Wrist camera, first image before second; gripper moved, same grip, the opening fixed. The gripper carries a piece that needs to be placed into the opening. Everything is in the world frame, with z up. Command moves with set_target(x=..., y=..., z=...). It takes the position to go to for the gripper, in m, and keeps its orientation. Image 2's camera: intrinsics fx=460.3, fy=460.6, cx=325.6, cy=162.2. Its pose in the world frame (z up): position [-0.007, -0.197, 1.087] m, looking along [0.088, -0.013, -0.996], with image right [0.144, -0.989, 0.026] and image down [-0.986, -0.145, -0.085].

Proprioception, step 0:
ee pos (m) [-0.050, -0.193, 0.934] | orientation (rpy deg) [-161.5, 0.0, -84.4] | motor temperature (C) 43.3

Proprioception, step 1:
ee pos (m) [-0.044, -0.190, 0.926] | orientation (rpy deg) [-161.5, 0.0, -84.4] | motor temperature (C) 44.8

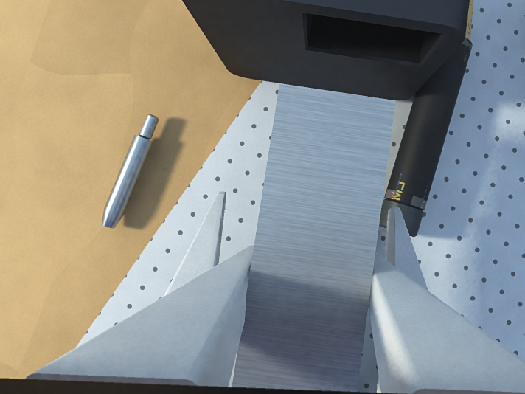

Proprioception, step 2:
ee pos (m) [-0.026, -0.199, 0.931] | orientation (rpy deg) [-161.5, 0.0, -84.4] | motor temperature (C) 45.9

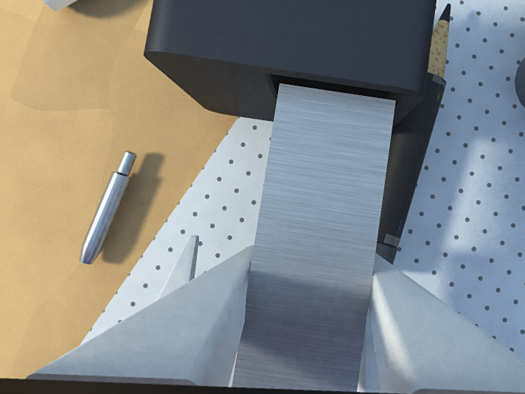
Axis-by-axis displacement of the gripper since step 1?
[0.018, -0.009, 0.005]
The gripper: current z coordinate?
0.931 m
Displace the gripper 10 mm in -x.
set_target(x=-0.036, y=-0.199, z=0.931)
